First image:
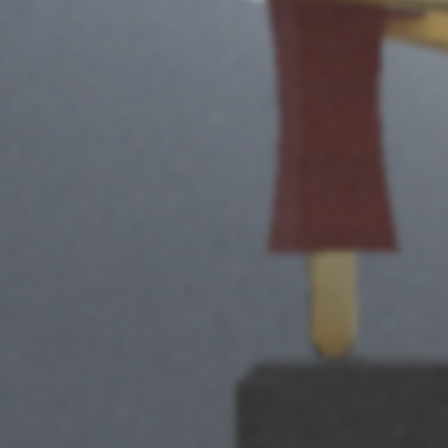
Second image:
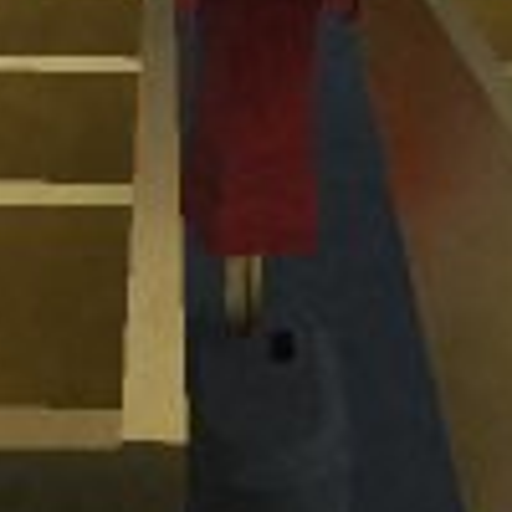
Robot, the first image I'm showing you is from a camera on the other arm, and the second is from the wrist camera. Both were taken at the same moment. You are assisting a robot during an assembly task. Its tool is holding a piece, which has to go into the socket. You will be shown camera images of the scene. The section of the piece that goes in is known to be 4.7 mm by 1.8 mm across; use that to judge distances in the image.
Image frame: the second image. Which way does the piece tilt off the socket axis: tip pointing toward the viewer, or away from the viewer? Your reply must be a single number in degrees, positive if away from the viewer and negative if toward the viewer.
-1
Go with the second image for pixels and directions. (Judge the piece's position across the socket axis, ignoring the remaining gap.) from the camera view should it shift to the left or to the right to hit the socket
to the right
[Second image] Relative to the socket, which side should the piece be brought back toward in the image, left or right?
Right
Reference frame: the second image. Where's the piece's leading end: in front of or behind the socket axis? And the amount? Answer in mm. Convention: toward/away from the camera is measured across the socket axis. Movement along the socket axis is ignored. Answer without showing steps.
Behind, 1 mm
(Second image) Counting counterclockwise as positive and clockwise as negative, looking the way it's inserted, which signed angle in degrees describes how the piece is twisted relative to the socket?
18°
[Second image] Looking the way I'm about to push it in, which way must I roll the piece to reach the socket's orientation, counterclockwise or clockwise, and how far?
Clockwise, 18°.
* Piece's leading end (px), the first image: [333, 356]
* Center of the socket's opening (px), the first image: [348, 359]
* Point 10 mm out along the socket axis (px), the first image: [348, 258]
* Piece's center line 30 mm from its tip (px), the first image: [327, 41]
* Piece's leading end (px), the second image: [240, 330]
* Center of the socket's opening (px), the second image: [280, 345]
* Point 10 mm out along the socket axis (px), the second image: [284, 242]
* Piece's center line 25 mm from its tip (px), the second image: [252, 68]
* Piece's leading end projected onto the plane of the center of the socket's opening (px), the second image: [240, 335]
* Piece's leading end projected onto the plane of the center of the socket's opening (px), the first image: [333, 362]
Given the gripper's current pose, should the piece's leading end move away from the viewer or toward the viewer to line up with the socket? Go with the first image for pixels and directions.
Away
